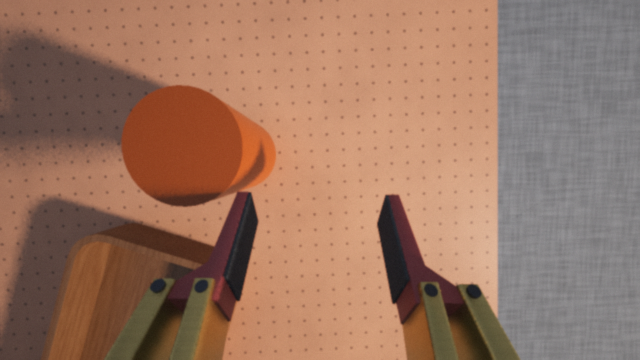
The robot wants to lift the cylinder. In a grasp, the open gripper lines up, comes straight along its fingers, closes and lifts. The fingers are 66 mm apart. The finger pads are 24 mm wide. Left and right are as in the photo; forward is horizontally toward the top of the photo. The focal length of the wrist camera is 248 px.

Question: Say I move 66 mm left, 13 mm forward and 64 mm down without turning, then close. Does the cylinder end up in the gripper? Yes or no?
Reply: Yes

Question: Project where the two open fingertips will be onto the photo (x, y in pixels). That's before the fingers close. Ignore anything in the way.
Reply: [191, 176] and [276, 178]

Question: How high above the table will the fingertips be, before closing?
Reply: 22 mm
